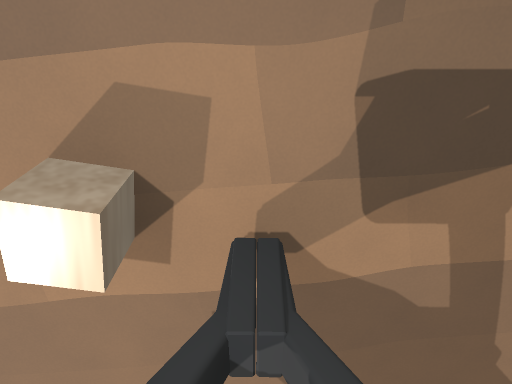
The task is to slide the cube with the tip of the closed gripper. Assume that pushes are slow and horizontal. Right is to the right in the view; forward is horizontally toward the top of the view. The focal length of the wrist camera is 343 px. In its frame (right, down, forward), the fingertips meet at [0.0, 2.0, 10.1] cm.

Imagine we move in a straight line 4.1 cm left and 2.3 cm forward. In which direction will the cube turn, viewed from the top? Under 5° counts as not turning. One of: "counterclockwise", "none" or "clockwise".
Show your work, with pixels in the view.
The push goes from [256, 258] to [101, 190].
In the view, it goes mostly left.
The center of mass is at [74, 222]. Projected to the push's height, it's at [83, 212].
The push's line passes above the center of mass.
Pushing left, above the center of mass, turns it counterclockwise.
Answer: counterclockwise
